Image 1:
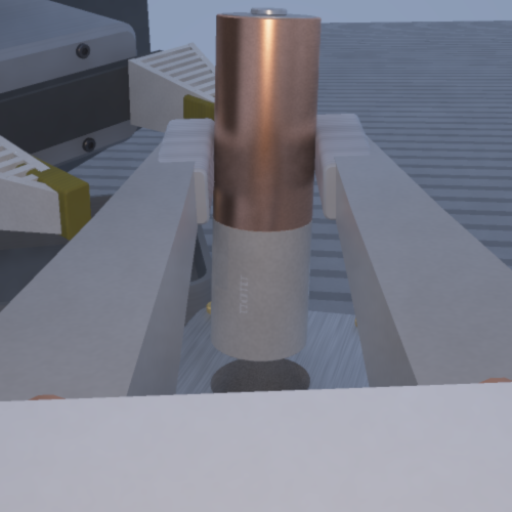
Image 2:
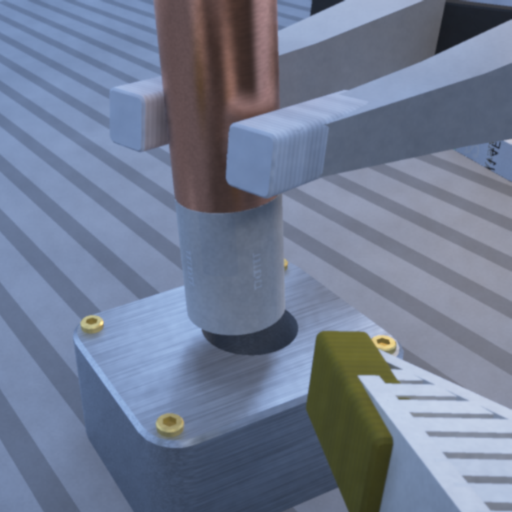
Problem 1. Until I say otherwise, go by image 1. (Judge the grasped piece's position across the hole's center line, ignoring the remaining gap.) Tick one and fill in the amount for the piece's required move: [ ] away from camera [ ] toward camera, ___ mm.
Toward camera, 4.7 mm

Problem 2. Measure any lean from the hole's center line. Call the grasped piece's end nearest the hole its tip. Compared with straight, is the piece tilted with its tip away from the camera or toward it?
It's tilted with its tip toward the camera.

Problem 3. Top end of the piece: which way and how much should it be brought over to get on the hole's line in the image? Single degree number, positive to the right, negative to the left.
-4°

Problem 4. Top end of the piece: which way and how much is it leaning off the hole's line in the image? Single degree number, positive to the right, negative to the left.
4°

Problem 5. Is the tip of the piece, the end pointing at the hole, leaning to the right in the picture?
No
